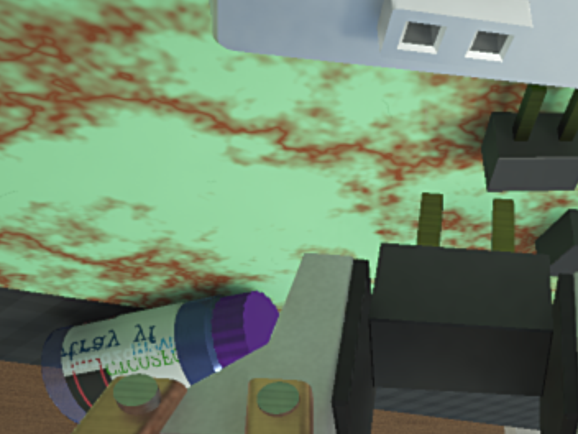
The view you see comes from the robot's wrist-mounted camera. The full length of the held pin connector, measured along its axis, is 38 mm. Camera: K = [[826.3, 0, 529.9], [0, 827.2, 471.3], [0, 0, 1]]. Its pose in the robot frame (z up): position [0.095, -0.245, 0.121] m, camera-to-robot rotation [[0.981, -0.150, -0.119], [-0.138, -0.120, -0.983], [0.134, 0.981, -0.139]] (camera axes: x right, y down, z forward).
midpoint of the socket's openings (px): x=456, y=42
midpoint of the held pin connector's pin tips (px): x=467, y=205
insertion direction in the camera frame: [-0.13, -0.98, 0.14]
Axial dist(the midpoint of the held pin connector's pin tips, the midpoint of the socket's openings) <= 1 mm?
no
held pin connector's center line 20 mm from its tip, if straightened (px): x=482, y=317
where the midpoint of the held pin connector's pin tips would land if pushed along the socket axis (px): x=448, y=60
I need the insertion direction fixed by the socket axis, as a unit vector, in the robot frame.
[0.00, 0.00, -1.00]
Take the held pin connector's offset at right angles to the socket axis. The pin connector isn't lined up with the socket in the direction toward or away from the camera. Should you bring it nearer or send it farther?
Nearer
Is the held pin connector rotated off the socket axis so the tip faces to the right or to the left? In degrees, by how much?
6° right
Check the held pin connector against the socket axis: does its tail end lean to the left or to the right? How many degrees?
6° left
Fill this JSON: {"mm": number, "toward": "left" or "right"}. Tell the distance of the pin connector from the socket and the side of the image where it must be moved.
{"mm": 2, "toward": "right"}
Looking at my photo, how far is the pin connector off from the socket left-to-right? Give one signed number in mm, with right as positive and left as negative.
-2 mm
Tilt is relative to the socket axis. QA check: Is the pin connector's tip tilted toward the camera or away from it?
The tip is tilted 31° away from the camera.
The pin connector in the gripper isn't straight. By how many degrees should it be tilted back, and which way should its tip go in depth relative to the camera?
31°, tip toward the camera
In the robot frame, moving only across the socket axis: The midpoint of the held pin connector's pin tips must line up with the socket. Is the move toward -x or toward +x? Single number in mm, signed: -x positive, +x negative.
-2
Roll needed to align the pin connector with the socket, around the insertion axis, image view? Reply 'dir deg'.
cw 13
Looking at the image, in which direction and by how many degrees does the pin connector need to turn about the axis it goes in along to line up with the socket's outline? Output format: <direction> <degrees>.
clockwise 13
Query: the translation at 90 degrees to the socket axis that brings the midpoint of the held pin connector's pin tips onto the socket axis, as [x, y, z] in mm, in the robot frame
[2.3, 4.3, 0.0]
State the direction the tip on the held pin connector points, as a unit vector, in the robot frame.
[0.02, -0.53, -0.85]
